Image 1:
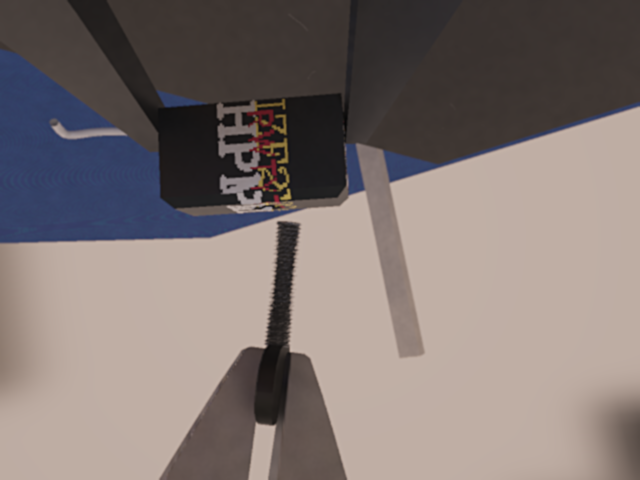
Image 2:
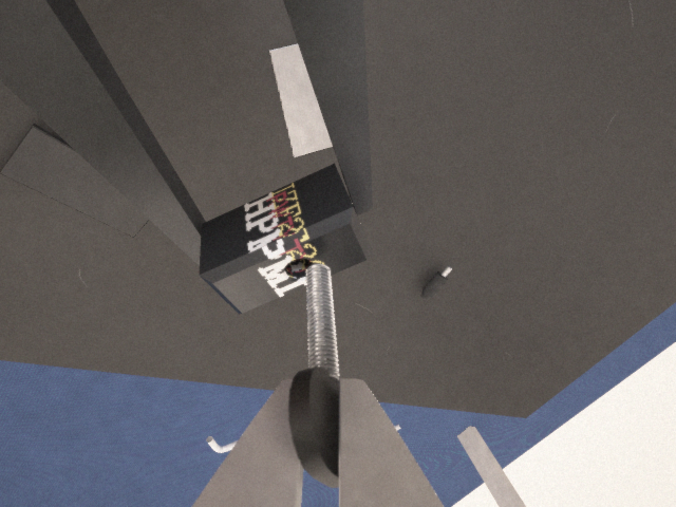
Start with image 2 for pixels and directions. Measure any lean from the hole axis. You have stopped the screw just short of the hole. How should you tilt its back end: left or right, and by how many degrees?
Right, 9°
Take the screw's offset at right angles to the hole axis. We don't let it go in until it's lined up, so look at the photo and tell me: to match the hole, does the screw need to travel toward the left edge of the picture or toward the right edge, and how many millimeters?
Toward the left edge, 3.5 mm
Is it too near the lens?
Yes
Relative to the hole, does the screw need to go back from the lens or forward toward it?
Back from the lens, 1.8 mm.
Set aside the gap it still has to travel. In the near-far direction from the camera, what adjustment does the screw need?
Move it farther from the camera.
